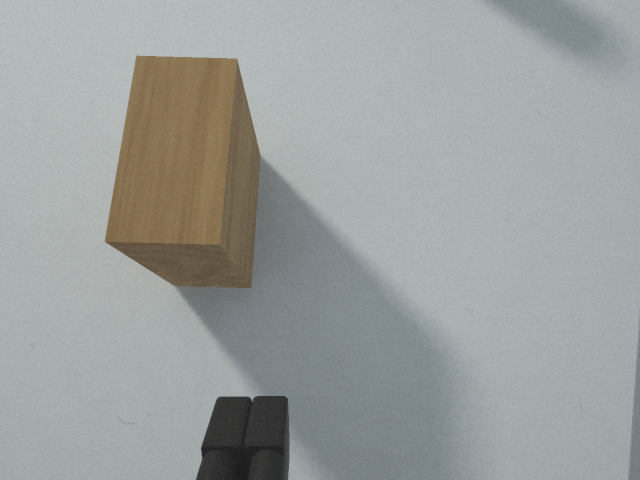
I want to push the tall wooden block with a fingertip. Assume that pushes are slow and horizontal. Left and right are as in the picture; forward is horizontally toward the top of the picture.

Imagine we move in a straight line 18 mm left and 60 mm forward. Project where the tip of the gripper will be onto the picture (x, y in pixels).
[208, 236]

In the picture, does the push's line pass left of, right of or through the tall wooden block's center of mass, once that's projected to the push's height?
Through it

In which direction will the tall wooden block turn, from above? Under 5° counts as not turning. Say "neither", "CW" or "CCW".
neither
